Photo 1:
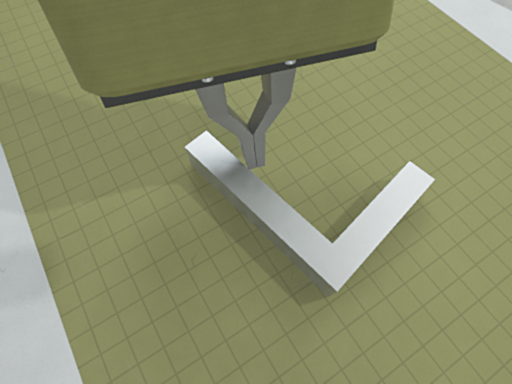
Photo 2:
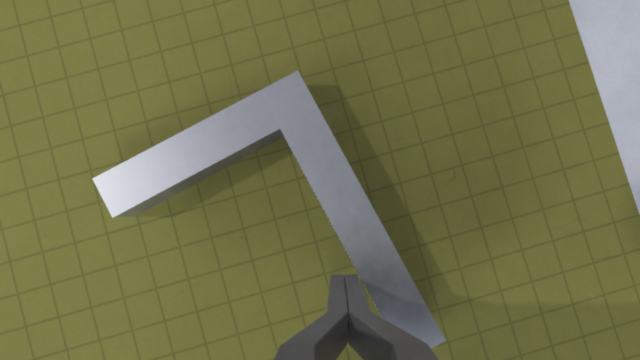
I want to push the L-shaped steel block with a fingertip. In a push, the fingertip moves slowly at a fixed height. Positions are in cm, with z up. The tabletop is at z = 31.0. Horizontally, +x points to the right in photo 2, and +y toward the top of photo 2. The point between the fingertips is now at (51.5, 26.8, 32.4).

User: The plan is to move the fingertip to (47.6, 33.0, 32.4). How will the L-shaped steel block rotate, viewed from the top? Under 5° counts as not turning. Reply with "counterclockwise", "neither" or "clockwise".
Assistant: neither
